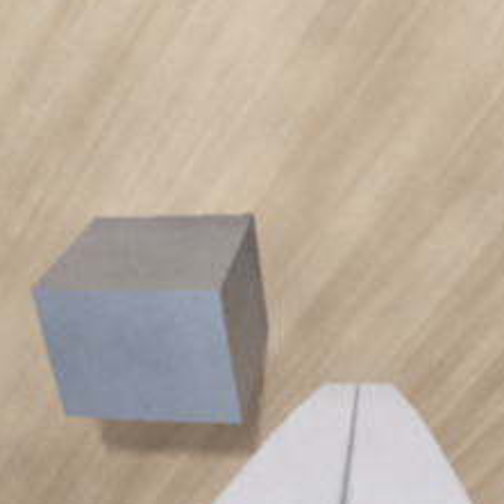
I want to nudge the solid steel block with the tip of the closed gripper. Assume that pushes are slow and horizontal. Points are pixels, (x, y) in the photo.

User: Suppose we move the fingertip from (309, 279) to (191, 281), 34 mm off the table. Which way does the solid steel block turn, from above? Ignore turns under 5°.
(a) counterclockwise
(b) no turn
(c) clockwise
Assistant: a
